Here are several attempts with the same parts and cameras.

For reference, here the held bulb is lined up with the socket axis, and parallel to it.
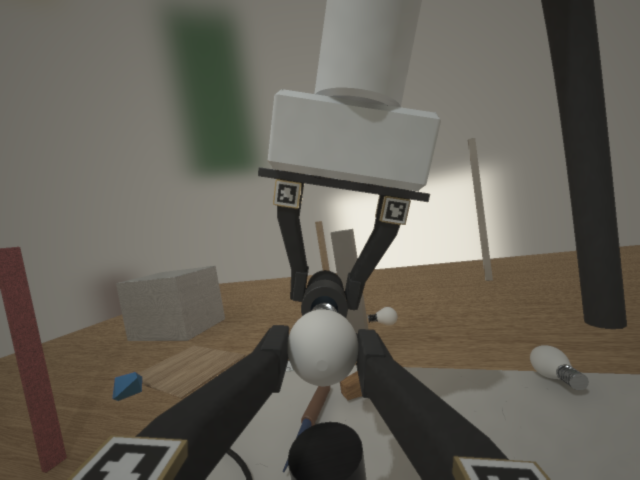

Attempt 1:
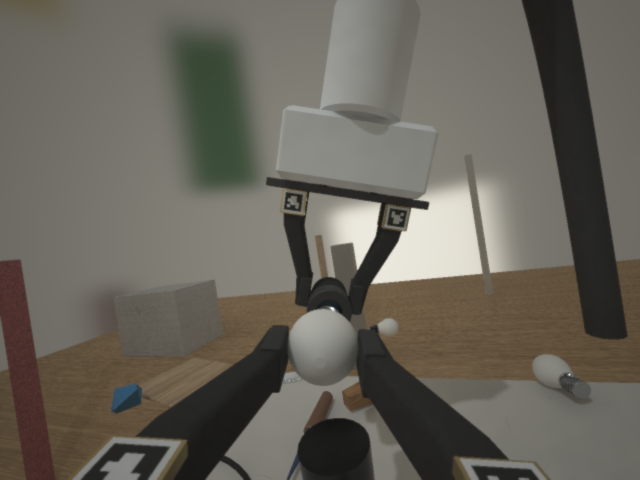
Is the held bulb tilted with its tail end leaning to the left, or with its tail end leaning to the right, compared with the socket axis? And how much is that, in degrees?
3.2 degrees left
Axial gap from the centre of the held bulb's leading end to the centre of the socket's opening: 16.7 mm

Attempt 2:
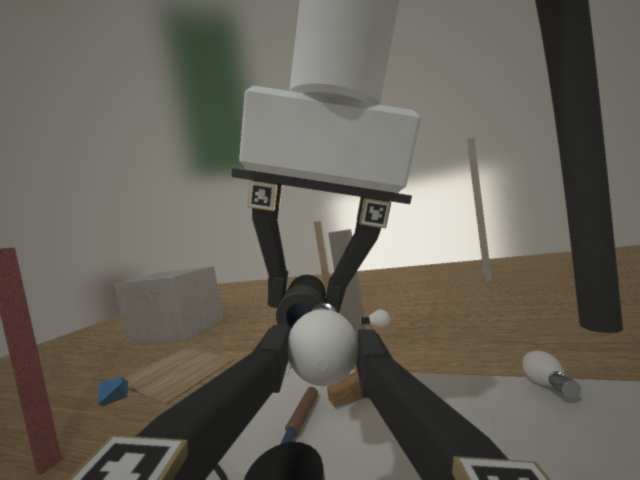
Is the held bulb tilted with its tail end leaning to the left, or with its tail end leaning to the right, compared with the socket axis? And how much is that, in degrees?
0.0 degrees
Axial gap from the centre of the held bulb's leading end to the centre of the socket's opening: 3.0 mm

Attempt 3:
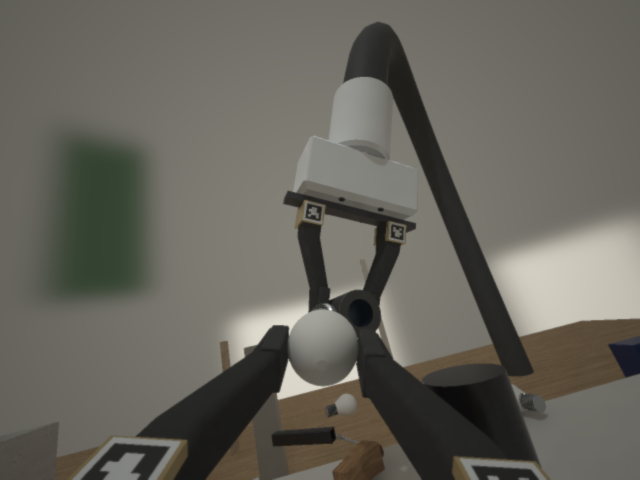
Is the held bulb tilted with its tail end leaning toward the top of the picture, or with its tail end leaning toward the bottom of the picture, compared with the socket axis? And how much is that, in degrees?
20.8 degrees down
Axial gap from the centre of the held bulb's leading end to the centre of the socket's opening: 4.3 mm

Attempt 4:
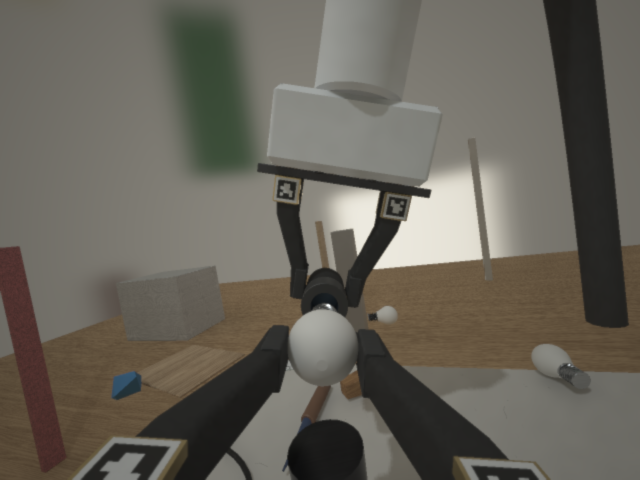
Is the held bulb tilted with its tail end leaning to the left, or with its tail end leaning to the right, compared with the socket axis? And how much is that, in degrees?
0.0 degrees
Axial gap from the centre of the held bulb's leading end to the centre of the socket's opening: 10.0 mm

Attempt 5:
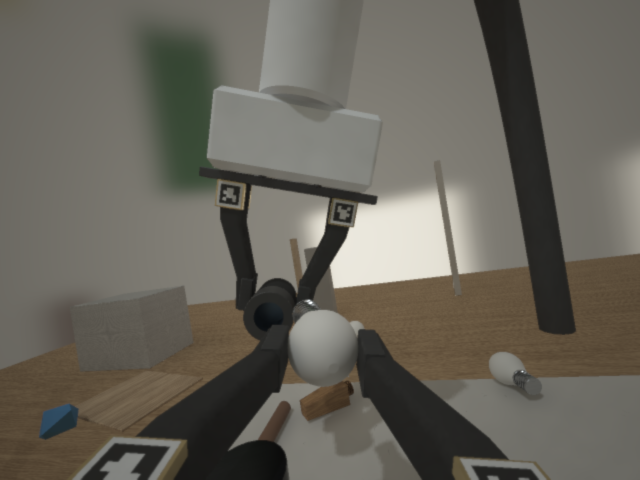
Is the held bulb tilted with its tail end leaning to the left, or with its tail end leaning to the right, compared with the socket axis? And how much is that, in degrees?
13.5 degrees right
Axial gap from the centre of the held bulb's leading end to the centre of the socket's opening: 2.6 mm

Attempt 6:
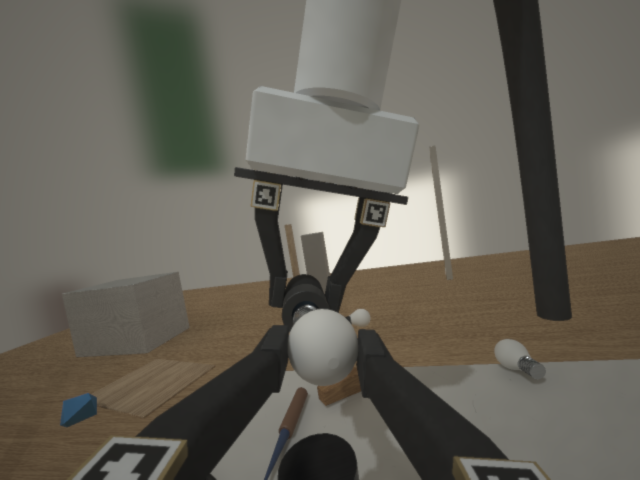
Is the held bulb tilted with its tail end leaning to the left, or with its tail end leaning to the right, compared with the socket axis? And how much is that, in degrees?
10.0 degrees right
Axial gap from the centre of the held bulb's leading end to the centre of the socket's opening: 7.3 mm
